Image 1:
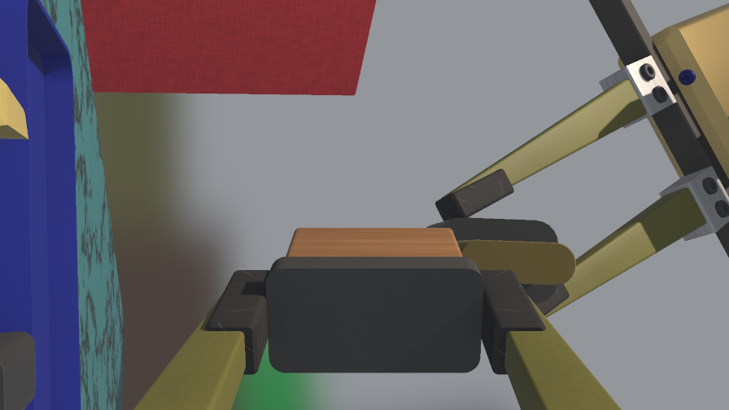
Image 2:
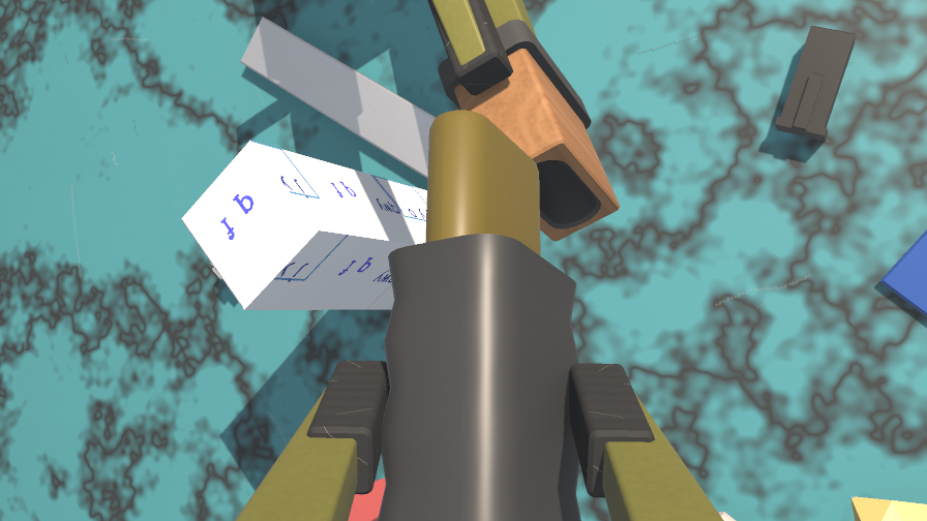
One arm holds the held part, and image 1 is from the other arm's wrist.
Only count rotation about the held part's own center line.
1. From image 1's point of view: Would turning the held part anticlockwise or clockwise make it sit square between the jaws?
Anticlockwise
